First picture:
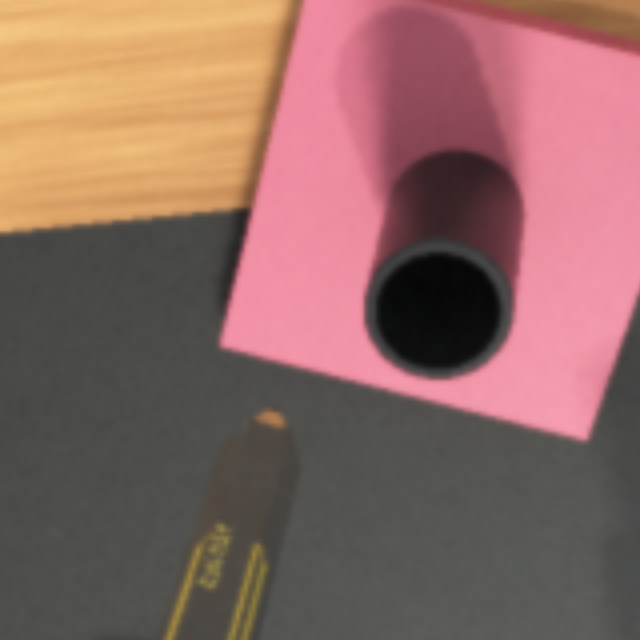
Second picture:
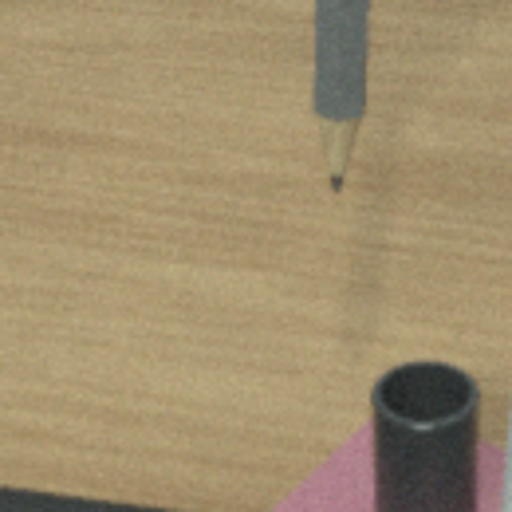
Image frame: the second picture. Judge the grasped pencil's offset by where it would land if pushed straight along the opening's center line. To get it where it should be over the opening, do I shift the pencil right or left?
right

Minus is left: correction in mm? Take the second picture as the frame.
13.3 mm

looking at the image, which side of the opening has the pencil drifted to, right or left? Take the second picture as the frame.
left

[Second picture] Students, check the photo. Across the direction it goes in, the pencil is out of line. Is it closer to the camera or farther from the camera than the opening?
Farther

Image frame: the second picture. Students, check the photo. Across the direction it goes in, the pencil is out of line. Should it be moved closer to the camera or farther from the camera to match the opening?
Closer

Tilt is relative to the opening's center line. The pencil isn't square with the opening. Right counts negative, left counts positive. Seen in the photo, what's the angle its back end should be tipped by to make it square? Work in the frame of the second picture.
3.5°

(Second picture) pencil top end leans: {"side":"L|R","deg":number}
{"side":"R","deg":3.5}

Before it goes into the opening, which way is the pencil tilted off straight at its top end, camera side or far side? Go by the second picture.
Far side

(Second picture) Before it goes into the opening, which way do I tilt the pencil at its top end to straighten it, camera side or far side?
Camera side

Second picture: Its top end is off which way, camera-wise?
Away from the camera.
